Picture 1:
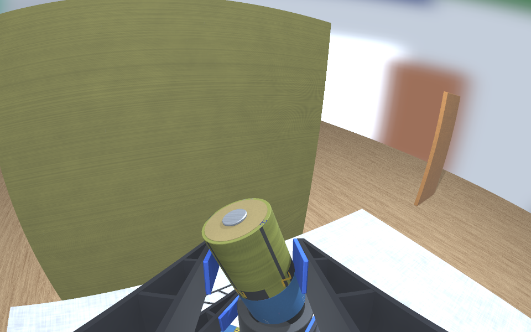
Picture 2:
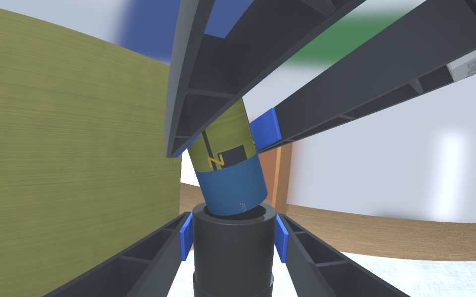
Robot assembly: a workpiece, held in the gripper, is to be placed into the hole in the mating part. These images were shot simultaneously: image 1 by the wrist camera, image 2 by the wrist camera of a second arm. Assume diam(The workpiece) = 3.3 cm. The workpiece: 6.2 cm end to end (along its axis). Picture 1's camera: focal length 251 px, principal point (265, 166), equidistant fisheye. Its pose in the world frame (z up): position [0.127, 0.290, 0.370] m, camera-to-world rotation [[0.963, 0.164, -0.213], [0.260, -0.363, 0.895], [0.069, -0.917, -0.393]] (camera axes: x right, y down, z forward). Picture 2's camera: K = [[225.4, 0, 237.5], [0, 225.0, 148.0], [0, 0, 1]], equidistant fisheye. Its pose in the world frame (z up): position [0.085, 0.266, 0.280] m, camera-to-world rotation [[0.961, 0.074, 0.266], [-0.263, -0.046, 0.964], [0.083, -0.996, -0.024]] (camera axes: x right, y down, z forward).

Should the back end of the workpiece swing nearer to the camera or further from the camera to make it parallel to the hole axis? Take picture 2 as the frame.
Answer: further
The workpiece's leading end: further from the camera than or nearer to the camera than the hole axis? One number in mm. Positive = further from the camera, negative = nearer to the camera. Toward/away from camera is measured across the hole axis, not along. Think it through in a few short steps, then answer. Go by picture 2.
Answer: Picture 2: tip at (237, 199), hole at (234, 209)
Picture 1: tip at (277, 300), hole at (275, 303)
Let g be the gap along the axis, d the offset away from picture 2's camera, and s the offset to the right in picture 2
s ≈ 1.6 mm
In picture 2 it looks 5.3 mm out along the axis: 0.95 g + 0.3 d = 5.3
In picture 1 it looks 1.9 mm out along the axis: 0.6 g + 0.72 d - 0.34 s = 1.9
Solving: g = 6.1 mm, d = -1.7 mm
=> -1.7
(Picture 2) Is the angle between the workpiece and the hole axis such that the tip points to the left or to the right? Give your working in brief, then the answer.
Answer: Tip at (237, 199)
30 mm back along its center line: (221, 146)
If it were straight, that would be at (239, 143)
The difference has a component of 17.3 px to the left
At about 1.97 px/mm, that's 17.3 / 1.97 = 8.8 mm
Its back end leans asin(8.8 / 30) = 17° that way, so its tip points to the right
=> right
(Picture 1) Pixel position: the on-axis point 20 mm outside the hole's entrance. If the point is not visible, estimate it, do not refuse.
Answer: (277, 282)
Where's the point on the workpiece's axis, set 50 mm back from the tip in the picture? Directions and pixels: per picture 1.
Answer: (244, 237)
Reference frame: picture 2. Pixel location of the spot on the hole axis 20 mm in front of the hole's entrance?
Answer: (235, 173)
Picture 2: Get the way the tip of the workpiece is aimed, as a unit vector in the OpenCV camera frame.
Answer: [0.27, 0.94, 0.20]
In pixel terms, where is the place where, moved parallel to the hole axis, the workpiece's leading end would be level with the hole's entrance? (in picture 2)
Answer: (237, 210)
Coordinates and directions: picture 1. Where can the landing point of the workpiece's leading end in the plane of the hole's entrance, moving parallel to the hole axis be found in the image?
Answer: (276, 306)
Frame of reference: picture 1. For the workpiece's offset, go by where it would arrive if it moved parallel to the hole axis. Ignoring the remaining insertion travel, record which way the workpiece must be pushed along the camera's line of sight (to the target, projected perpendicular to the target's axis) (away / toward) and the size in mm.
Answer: Away, 2.2 mm
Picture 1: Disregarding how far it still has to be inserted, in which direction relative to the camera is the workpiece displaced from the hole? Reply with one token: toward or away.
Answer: toward
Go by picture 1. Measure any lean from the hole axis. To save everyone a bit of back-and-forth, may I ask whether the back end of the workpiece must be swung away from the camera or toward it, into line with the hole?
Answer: Away
